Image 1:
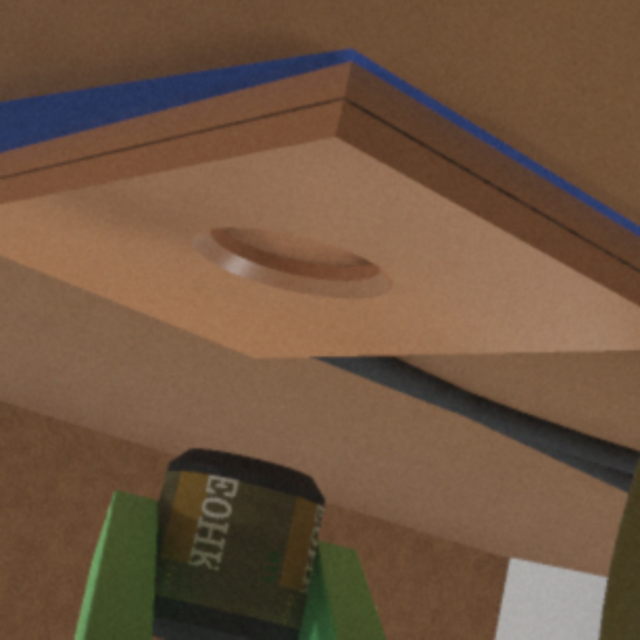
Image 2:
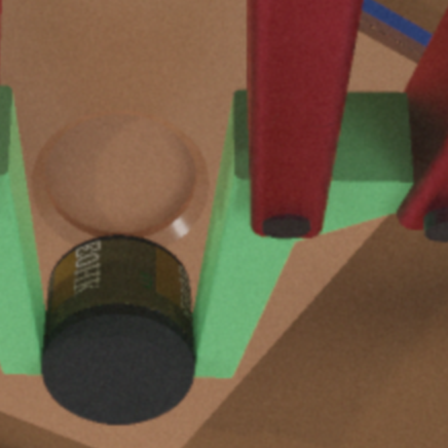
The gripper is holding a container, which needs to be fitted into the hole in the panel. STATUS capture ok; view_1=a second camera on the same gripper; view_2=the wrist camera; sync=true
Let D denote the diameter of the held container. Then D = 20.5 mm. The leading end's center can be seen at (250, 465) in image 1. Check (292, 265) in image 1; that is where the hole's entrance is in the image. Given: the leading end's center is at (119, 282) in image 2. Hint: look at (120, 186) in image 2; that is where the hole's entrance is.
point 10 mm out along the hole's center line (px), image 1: (276, 337)
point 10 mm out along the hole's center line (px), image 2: (119, 223)
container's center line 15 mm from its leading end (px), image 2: (118, 353)
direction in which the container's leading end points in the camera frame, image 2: [0.01, -0.67, 0.75]
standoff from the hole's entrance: 26.5 mm
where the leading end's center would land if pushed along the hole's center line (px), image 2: (121, 178)
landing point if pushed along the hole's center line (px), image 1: (296, 262)
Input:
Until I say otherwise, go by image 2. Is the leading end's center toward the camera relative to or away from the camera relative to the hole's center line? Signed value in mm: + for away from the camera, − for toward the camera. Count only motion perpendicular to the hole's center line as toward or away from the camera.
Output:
-1.7
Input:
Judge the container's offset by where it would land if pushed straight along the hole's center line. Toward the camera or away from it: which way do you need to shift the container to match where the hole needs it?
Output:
Away
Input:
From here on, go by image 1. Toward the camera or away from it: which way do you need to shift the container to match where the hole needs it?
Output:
Away
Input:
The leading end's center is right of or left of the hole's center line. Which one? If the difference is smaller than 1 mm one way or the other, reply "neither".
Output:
neither
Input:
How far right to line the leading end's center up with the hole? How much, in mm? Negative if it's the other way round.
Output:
-0.4
